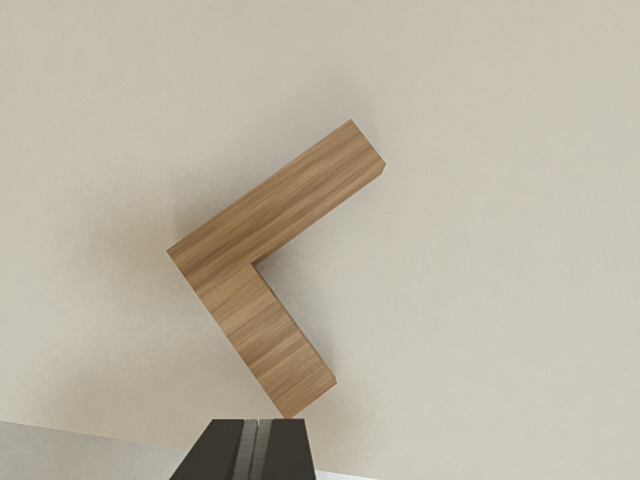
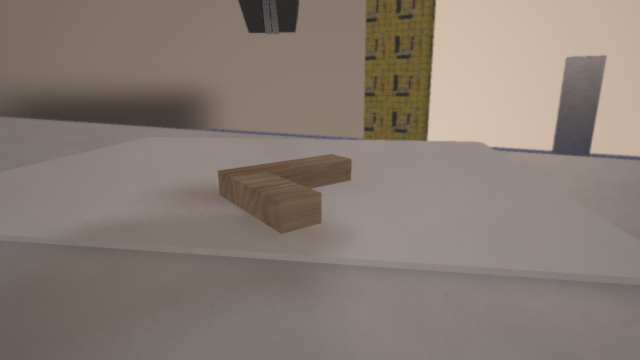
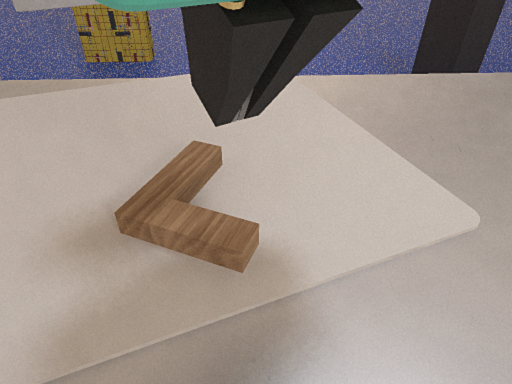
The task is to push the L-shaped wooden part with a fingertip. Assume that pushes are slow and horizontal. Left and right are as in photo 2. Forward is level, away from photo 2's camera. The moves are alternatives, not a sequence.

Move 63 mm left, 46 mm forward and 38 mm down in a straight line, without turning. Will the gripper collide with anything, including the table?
No

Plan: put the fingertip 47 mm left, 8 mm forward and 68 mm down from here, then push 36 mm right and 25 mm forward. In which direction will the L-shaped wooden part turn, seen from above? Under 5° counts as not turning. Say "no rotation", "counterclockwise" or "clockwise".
no rotation

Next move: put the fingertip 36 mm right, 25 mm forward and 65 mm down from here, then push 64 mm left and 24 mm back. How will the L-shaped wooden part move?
It slides, and turns clockwise by about 55° (seen from above).
